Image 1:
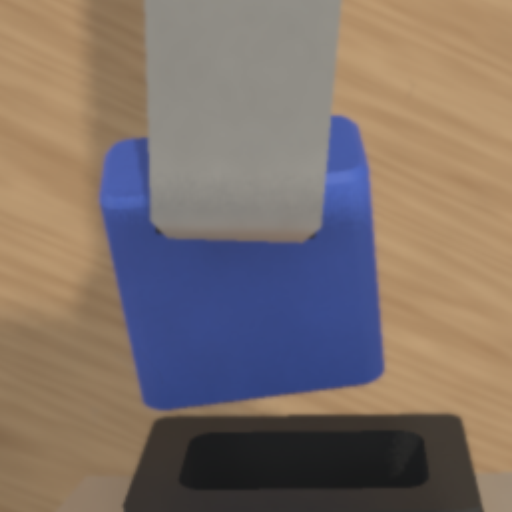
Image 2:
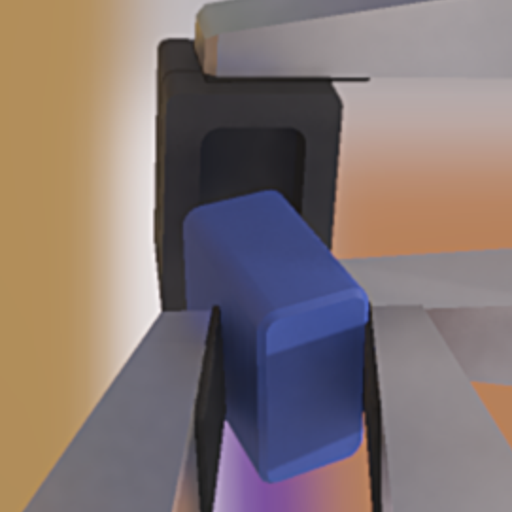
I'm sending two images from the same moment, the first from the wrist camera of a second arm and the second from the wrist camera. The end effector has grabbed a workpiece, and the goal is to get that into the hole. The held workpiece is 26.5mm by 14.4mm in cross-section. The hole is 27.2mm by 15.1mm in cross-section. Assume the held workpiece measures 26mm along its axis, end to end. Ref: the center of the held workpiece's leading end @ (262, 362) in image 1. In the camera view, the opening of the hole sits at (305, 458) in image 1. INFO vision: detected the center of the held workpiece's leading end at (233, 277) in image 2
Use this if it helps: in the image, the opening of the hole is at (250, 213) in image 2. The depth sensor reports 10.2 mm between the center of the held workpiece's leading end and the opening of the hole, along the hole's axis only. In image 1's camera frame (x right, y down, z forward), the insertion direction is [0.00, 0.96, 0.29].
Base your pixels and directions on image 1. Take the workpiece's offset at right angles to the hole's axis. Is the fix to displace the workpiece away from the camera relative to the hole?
No
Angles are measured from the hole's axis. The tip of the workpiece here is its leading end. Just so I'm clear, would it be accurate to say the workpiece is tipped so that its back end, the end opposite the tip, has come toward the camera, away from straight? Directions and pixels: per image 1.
Yes
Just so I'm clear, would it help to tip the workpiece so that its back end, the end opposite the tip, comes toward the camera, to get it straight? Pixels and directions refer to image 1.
No
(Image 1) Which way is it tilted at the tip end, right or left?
right
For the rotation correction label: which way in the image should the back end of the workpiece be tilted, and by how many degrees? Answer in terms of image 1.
Right, 5.1°
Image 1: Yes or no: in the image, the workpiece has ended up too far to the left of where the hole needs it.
Yes
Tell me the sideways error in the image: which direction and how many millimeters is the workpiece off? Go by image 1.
Left, 4.5 mm
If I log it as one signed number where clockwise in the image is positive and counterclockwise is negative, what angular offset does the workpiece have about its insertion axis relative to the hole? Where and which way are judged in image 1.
-5.0°
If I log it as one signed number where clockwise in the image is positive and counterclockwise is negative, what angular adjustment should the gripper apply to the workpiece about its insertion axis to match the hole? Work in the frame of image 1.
5.0°
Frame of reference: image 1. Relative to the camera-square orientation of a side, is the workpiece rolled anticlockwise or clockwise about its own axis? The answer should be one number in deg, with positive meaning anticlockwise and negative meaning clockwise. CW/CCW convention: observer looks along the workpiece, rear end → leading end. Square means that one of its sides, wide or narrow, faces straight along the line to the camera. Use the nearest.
-2.2
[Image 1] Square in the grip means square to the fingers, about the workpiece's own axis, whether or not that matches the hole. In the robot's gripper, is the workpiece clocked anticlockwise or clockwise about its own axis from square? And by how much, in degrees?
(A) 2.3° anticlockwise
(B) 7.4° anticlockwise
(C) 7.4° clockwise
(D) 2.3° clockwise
D
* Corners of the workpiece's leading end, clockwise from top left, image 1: (153, 343), (365, 317), (379, 383), (150, 412)
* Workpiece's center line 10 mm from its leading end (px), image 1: (252, 288)
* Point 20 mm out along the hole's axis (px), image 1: (302, 288)
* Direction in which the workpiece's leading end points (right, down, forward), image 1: [0.07, 0.84, 0.54]
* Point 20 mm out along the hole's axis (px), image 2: (269, 281)
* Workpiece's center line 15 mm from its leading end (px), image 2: (278, 339)
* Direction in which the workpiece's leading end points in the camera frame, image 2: [-0.45, -0.41, 0.79]
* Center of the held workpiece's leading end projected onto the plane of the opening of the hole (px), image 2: (225, 243)
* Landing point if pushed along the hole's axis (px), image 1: (265, 446)
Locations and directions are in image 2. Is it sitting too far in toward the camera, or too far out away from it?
Too far out away from it
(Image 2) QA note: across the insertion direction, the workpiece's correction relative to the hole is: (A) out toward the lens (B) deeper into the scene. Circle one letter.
A
